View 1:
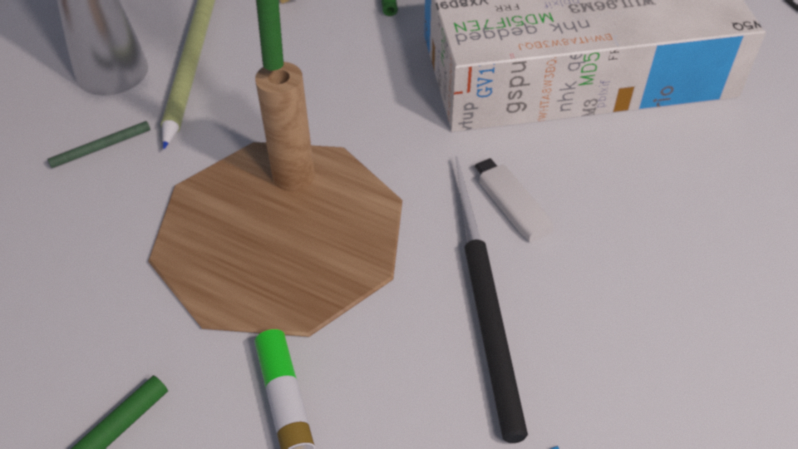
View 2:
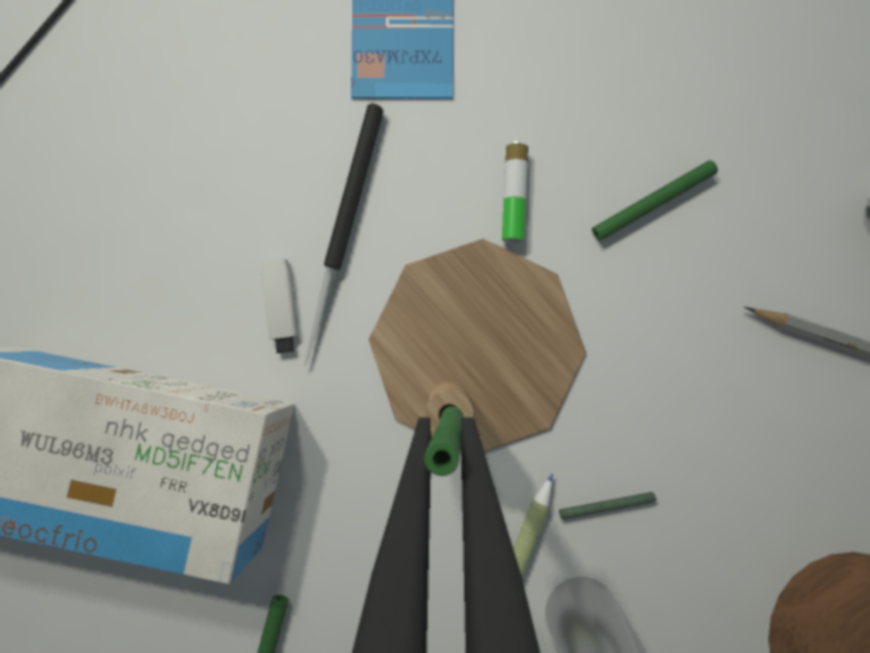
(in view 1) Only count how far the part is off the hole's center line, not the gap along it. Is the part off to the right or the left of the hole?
It's off to the left.
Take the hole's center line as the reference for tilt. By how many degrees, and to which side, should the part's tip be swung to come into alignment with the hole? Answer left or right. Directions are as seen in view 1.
2.8 degrees, right
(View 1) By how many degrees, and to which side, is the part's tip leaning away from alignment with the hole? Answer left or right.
2.8 degrees, left
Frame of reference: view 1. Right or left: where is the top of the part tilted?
right
